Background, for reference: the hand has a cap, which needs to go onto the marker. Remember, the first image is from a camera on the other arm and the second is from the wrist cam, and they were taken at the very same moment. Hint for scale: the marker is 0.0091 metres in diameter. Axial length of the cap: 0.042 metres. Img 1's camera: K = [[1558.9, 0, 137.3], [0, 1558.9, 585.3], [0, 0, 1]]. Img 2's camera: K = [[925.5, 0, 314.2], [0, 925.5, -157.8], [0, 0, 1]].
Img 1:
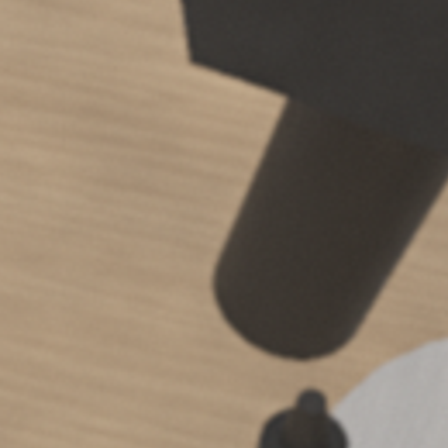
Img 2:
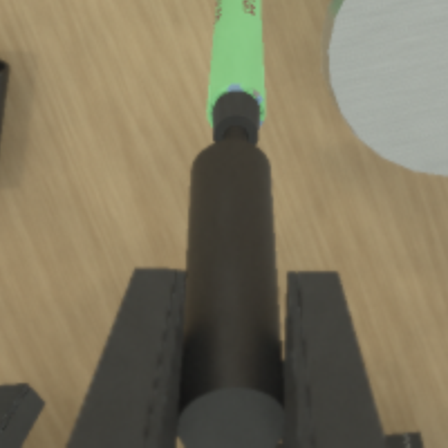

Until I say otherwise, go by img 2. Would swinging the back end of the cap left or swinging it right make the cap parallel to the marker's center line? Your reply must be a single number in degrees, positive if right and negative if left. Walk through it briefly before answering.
Leading end at (231, 170)
30 mm back along its center line: (231, 334)
If it were straight, that would be at (227, 293)
The difference has a component of 5.3 px right
At about 7.85 px/mm, that's 5.3 / 7.85 = 0.7 mm
Its back end leans asin(0.7 / 30) = 1° that way, so its leading end points left
Answer: -1

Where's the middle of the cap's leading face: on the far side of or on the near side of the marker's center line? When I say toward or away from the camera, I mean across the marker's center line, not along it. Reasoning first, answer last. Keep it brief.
Img 2: leading end at (231, 170), marker at (235, 154)
Img 1: leading end at (287, 295), marker at (312, 400)
Let g be the gap along the axis, d the offset away from img 2's camera, and s the offset to the right in img 2
s ≈ -0.7 mm
In img 2 it looks 2.5 mm out along the axis: 0.48 g + 0.88 d = 2.5
In img 1 it looks 7.9 mm out along the axis: 0.62 g - 0.3 d + 0.73 s = 7.9
Solving: g = 11.8 mm, d = -3.6 mm
Answer: near side

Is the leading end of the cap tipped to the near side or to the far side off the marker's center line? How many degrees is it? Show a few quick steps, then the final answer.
If it were straight, the cap would be seen about 29° from end-on
It's seen about 41° from end-on
Its back end leans 41 - 29 = 12° to the far side, so its leading end points to the near side
Answer: 12 degrees to the near side
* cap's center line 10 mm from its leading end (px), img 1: (326, 219)
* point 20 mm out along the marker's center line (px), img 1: (344, 239)
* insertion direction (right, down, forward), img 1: [-0.02, 0.51, 0.86]
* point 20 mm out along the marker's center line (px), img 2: (234, 220)
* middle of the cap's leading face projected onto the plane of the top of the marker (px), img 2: (232, 134)
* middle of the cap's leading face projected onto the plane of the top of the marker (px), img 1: (273, 386)

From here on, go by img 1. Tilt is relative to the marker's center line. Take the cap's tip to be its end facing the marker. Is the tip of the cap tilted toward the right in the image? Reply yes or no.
no

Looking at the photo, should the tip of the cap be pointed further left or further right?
It should be pointed further right.
